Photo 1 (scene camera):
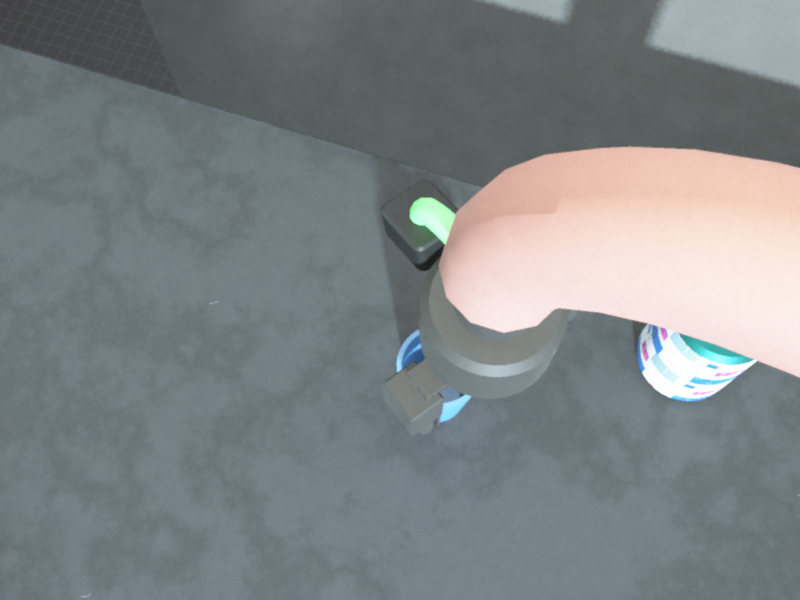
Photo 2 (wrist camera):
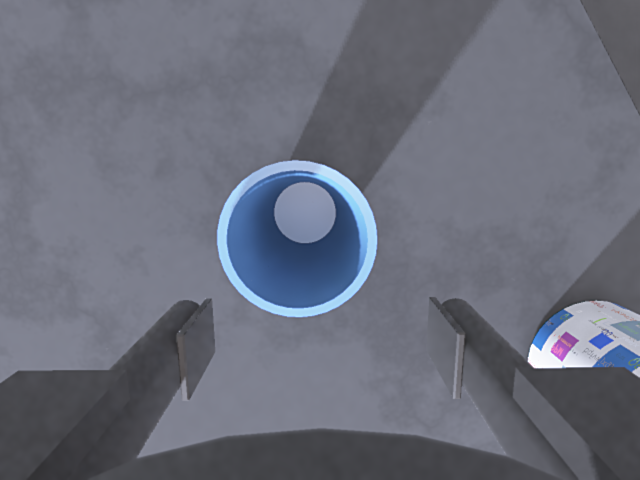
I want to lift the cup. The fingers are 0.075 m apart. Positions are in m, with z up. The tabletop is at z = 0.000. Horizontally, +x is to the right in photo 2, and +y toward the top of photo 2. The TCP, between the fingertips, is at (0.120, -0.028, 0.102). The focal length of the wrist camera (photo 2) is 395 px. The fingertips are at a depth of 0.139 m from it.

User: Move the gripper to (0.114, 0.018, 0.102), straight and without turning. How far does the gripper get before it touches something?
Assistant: All the way
